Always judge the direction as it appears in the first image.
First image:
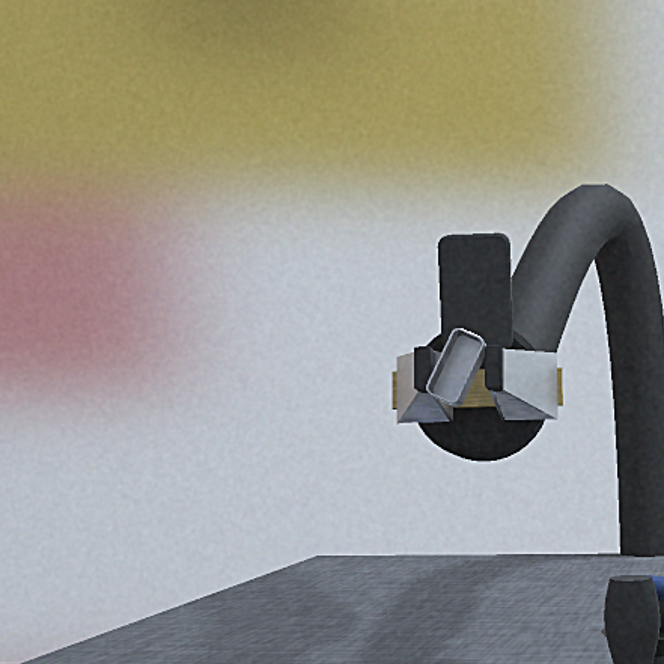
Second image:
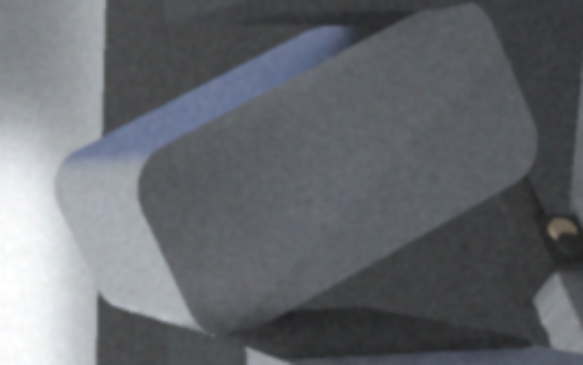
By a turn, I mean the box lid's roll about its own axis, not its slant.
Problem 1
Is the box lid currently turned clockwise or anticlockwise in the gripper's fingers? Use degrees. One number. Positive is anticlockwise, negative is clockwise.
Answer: -25.7
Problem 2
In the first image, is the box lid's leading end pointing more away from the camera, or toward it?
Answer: Toward
